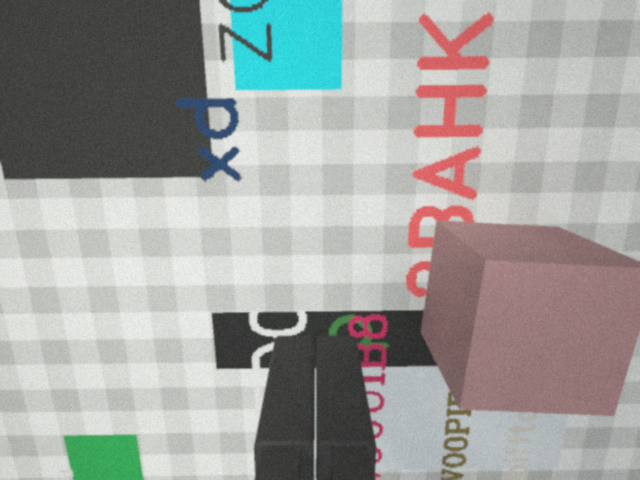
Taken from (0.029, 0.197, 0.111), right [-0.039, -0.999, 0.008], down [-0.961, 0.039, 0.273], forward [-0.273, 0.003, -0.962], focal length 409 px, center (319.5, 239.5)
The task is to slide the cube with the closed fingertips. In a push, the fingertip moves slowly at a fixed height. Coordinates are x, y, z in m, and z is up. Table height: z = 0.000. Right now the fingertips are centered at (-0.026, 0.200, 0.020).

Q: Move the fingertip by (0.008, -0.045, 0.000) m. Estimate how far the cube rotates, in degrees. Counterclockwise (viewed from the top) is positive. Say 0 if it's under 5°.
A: 0

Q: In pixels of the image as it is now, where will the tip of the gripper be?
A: (498, 314)

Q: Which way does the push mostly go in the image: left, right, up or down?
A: right

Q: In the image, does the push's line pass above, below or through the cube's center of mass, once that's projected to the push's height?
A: Through it
